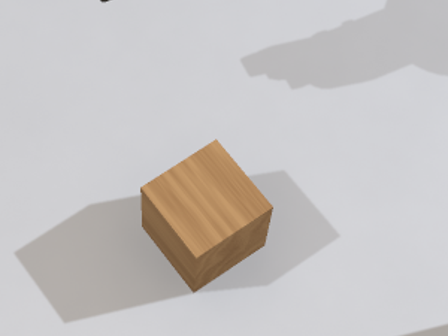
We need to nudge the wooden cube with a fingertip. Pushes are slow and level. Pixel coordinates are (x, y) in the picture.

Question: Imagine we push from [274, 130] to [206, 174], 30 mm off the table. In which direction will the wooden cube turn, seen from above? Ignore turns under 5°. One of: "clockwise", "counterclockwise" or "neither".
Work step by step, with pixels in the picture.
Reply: In the picture, it goes mostly left.
The center of mass is at [204, 217]. Projected to the push's height, it's at [205, 210].
The push's line passes above the center of mass.
Pushing left, above the center of mass, turns it counterclockwise.
Answer: counterclockwise
